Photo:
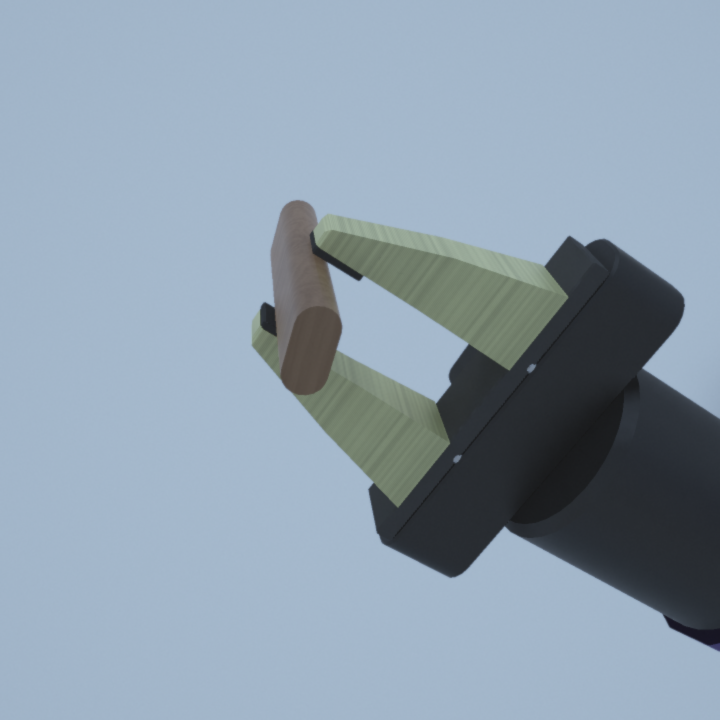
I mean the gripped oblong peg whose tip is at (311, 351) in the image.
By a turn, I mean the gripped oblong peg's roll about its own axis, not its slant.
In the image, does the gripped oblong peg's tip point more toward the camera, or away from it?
toward

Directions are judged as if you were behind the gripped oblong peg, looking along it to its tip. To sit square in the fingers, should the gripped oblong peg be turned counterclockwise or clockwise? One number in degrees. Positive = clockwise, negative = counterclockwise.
-18

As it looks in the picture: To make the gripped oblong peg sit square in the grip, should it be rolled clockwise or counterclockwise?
clockwise
